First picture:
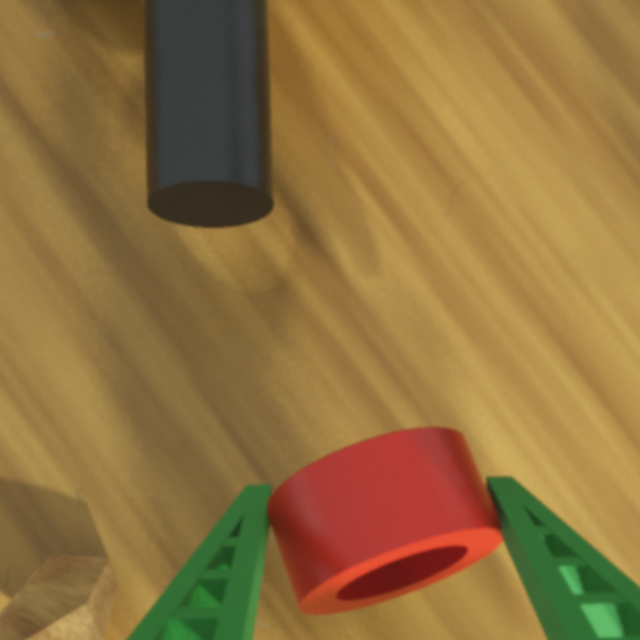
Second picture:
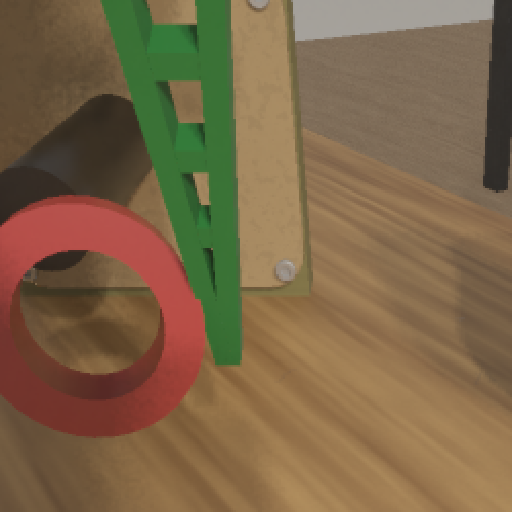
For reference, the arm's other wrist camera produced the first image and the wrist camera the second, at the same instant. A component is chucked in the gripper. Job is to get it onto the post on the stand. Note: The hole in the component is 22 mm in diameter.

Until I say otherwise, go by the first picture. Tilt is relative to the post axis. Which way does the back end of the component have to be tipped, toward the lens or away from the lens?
Away from the lens
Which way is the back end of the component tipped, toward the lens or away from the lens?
Toward the lens
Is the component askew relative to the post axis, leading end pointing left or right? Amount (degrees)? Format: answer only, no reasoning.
Left, 16 deg
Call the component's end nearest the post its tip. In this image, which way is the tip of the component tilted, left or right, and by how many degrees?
Left, 16 degrees
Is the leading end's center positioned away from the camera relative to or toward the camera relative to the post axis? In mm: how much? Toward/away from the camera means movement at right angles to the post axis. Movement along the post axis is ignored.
Toward, 2.0 mm
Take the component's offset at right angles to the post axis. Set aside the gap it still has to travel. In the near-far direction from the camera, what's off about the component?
It's too near the camera.
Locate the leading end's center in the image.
(366, 476)
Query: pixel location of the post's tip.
(210, 205)
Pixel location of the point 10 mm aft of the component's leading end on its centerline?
(387, 532)
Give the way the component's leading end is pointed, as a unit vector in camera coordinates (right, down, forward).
[-0.32, -0.90, 0.29]
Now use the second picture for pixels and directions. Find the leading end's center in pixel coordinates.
(91, 307)
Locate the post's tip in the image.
(38, 221)
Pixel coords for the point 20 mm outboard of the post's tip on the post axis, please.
(5, 256)
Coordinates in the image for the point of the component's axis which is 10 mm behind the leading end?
(90, 319)
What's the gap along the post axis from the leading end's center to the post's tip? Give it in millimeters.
46.2 mm
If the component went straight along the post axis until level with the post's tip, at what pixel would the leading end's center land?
(153, 216)
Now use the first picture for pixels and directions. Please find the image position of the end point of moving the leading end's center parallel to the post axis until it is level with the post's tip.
(355, 198)
